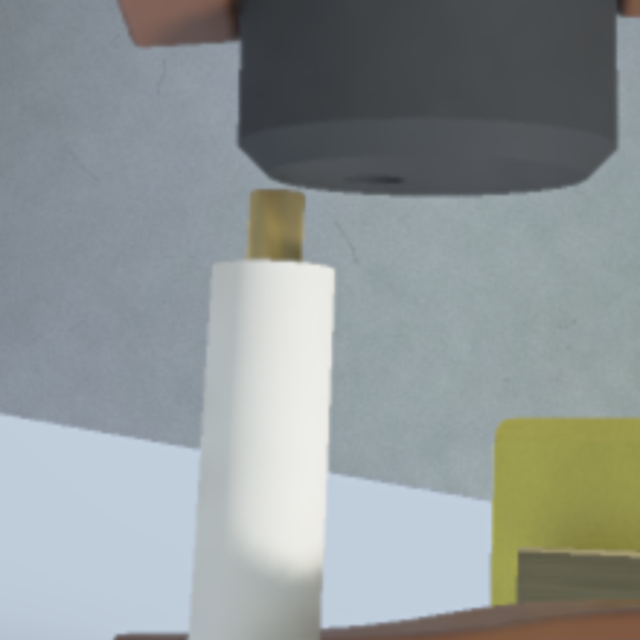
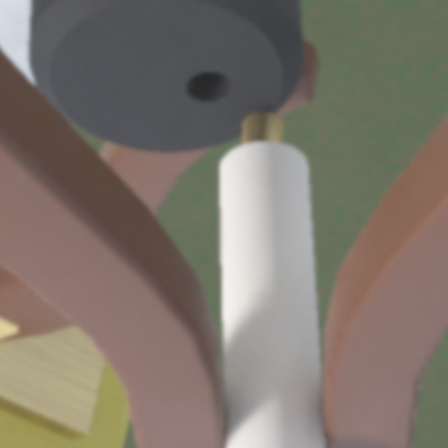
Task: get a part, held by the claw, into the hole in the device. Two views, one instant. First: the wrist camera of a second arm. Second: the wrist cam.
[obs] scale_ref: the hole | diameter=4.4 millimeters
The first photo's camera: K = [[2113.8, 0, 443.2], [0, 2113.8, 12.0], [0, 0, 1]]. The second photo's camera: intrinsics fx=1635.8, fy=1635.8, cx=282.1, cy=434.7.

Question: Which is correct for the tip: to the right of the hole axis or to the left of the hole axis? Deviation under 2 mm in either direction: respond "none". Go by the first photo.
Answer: left

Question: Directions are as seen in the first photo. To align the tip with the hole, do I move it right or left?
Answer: right

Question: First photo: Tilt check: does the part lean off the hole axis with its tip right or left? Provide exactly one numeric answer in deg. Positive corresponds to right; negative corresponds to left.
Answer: +1.6

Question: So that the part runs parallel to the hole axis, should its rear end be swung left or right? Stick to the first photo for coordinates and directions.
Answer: right

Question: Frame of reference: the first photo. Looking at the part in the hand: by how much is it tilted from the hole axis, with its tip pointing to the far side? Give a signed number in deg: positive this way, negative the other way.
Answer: +1.5

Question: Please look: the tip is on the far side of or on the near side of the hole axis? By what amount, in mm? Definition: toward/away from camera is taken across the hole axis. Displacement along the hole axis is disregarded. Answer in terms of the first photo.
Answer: far side, 0.6 mm
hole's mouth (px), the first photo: (373, 180)
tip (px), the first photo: (277, 192)
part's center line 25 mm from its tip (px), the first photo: (258, 559)
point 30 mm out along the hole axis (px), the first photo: (367, 622)
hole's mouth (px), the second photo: (209, 87)
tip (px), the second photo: (262, 123)
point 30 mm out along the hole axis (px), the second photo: (215, 353)
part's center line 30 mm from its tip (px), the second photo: (273, 392)
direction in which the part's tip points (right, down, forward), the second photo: [-0.04, -0.90, 0.44]
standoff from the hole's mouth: 0.9 mm
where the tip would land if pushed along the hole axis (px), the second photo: (261, 116)
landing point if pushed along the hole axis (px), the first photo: (277, 180)

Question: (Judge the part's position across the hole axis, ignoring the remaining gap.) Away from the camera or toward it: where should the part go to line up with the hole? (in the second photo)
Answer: Toward it

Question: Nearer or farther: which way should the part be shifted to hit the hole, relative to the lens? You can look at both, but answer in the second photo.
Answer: Nearer
